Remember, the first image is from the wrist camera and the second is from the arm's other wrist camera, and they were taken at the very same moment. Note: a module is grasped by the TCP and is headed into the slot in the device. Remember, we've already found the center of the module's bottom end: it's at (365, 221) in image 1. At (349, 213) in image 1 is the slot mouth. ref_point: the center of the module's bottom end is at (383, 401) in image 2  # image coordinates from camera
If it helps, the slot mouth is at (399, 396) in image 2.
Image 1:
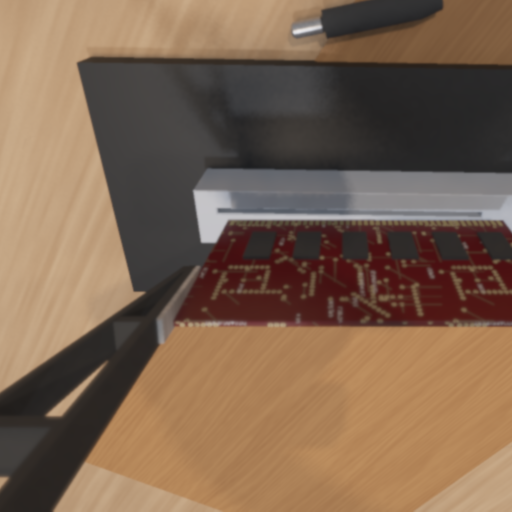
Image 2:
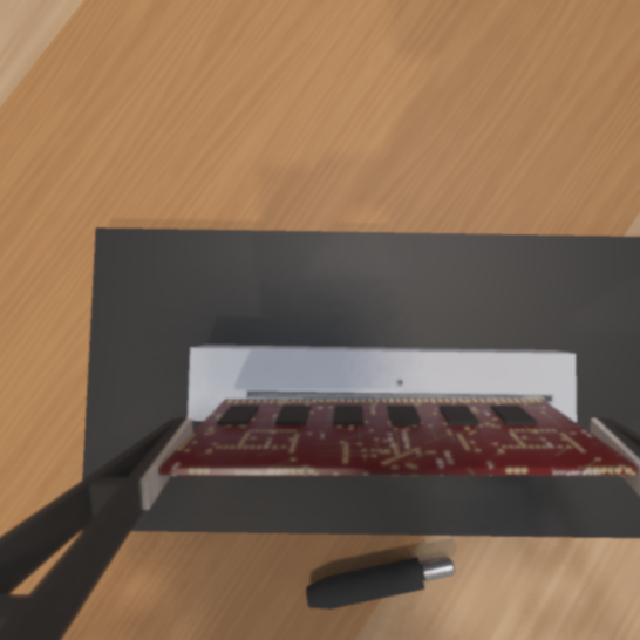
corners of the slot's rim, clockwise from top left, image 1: (222, 208), (477, 212), (476, 217), (223, 213)
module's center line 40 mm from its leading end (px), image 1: (373, 298)
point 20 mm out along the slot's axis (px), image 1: (350, 249)
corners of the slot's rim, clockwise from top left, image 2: (253, 391), (546, 395), (546, 402), (253, 397)
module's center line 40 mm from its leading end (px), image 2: (395, 453)
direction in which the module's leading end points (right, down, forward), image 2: [0.00, -0.04, 1.00]
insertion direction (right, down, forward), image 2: [0.00, 0.07, 1.00]
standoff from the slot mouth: 5.7 mm
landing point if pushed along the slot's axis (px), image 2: (382, 398)
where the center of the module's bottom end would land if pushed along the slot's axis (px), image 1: (364, 212)
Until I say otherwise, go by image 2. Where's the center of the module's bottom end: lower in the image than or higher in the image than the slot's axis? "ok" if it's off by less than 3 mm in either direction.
ok
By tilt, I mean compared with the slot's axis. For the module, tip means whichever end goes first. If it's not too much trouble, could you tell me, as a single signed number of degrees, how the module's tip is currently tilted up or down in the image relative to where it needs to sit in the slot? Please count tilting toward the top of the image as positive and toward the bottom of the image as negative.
+6°
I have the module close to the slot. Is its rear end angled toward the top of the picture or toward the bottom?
Bottom
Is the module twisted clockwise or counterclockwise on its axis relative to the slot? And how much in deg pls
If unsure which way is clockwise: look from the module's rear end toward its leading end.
counterclockwise, 1 deg
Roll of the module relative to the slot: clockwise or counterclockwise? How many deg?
counterclockwise, 1 deg
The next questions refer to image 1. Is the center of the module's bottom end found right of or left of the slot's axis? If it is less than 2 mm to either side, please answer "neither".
right
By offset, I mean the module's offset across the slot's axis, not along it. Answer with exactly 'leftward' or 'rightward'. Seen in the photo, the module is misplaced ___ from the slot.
rightward
